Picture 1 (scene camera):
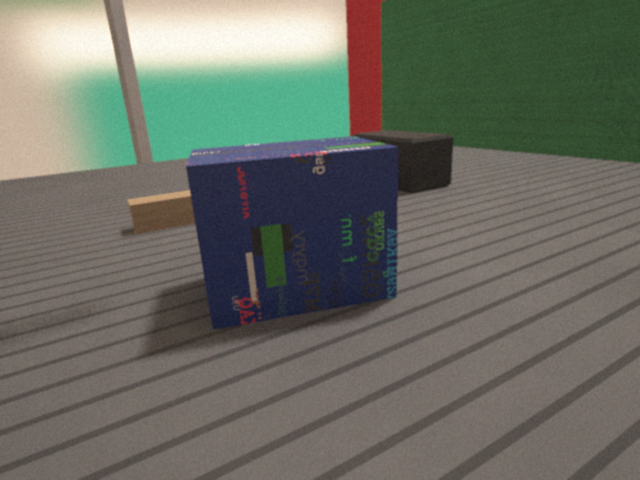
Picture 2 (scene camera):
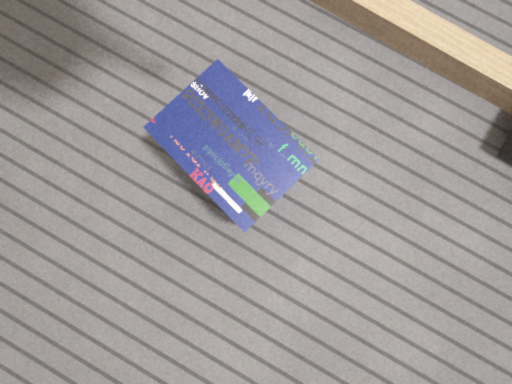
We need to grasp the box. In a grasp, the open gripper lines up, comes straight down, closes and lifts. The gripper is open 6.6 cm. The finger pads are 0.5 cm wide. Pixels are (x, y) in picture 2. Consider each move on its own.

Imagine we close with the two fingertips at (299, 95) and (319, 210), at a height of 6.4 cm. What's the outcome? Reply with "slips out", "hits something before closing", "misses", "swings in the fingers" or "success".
slips out

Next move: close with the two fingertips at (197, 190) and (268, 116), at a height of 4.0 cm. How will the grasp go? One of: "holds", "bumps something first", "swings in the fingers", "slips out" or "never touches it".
holds

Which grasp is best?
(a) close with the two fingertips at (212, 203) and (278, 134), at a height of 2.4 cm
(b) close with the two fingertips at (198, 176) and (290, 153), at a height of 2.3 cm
(a)

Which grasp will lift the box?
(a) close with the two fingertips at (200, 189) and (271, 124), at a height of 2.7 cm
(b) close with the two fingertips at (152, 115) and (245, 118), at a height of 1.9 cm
(a)

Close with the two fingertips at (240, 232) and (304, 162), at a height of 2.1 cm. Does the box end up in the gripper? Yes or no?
Yes

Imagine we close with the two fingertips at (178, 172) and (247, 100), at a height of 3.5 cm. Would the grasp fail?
No
